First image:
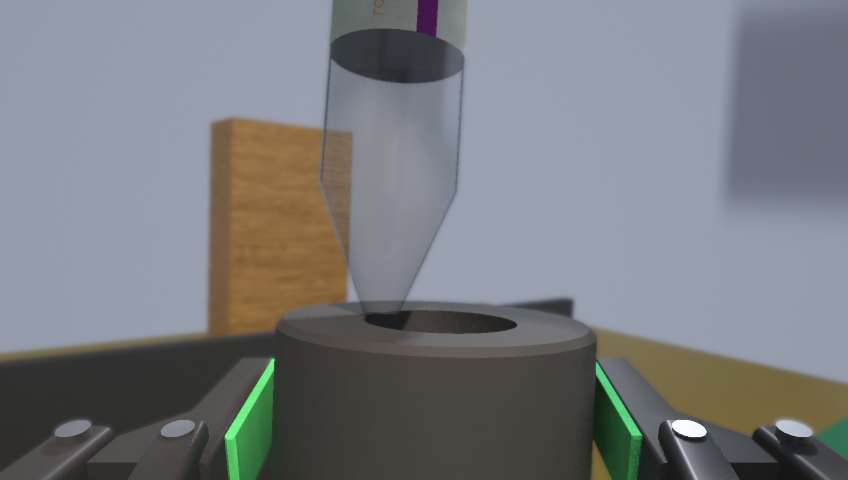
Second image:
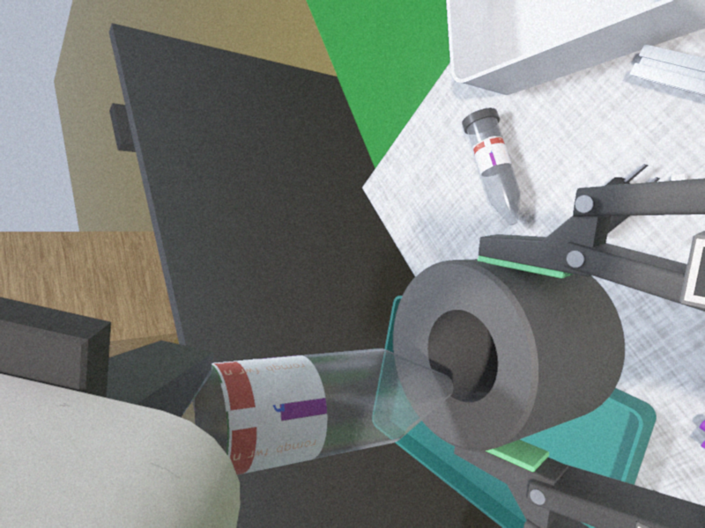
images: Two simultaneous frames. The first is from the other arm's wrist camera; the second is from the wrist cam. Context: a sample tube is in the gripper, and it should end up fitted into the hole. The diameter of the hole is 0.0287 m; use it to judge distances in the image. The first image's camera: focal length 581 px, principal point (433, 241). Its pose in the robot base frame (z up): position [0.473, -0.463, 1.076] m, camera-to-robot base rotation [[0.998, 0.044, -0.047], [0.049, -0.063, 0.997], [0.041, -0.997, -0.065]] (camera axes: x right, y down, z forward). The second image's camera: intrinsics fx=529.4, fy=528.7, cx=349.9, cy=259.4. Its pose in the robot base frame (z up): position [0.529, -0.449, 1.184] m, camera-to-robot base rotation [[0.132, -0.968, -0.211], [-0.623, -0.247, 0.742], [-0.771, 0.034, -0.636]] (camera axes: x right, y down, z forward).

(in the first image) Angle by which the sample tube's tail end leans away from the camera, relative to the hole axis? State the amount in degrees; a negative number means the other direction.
5

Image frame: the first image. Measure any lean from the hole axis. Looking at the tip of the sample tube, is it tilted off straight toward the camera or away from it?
Toward

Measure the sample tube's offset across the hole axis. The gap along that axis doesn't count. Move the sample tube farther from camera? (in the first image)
No

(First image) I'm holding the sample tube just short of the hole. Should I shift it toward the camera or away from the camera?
I should shift it toward the camera.

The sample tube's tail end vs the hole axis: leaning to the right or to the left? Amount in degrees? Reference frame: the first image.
1° right
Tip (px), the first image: (380, 313)
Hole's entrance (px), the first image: (440, 320)
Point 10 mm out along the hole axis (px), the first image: (442, 267)
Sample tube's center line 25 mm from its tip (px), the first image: (389, 185)
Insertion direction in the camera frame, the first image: [-0.04, 1.00, 0.01]
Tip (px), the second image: (445, 385)
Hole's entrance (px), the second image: (460, 355)
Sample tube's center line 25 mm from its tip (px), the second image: (381, 395)
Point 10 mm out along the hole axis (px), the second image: (437, 360)
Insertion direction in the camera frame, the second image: [0.80, -0.03, 0.59]
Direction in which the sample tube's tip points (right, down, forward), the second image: [0.85, 0.01, 0.52]
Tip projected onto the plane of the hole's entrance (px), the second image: (447, 385)
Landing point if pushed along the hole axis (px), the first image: (380, 315)

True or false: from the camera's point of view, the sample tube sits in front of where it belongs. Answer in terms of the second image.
False

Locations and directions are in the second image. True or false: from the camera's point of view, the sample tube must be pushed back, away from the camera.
False
